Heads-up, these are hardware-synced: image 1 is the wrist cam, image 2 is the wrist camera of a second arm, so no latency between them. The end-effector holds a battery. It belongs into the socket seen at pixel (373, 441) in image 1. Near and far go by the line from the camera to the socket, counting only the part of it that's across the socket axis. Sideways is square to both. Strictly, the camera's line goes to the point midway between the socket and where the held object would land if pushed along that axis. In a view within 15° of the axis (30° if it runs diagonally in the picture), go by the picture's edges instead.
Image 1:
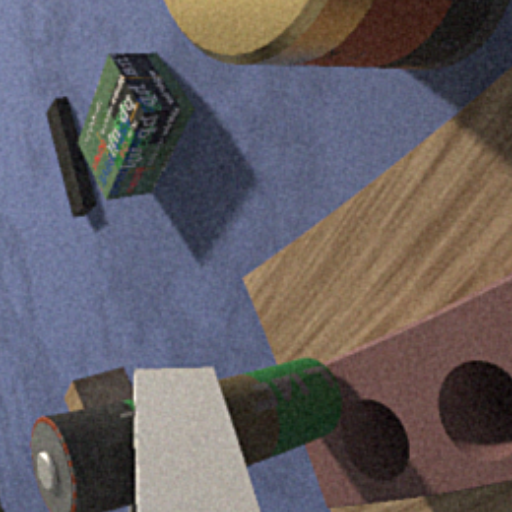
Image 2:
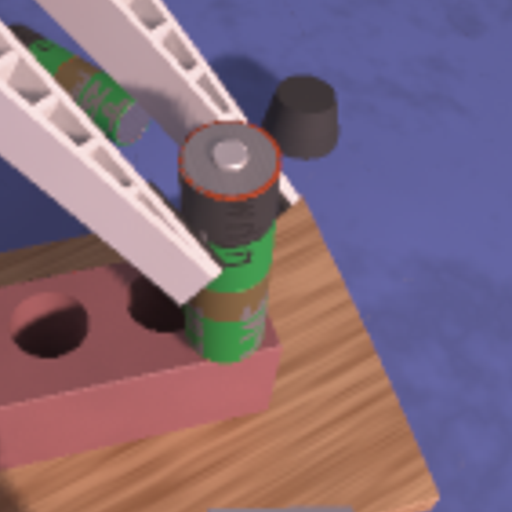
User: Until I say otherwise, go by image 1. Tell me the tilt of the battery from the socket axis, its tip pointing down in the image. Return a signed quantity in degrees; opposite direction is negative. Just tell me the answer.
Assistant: 4
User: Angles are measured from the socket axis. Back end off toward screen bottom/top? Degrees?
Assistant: Toward screen top, 4°
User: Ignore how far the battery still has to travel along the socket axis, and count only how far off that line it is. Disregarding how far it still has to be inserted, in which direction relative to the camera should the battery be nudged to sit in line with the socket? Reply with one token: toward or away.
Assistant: toward
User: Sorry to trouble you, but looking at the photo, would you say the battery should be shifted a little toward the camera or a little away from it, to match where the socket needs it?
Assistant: toward
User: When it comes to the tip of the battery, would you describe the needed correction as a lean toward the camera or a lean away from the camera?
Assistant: Toward
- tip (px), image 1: (310, 397)
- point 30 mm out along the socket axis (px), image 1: (282, 493)
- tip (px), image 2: (224, 328)
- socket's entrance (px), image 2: (165, 300)
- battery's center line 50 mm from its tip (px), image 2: (228, 216)
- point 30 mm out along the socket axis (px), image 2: (168, 227)
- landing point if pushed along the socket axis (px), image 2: (223, 337)
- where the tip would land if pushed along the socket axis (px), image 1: (321, 392)
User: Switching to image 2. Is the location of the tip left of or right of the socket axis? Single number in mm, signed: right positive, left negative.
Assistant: 16.5
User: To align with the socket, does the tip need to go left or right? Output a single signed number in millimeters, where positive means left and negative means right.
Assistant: 16.5
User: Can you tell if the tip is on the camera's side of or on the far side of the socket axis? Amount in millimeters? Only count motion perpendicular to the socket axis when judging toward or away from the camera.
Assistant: camera's side, 10.4 mm
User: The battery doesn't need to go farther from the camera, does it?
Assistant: Yes, it does.
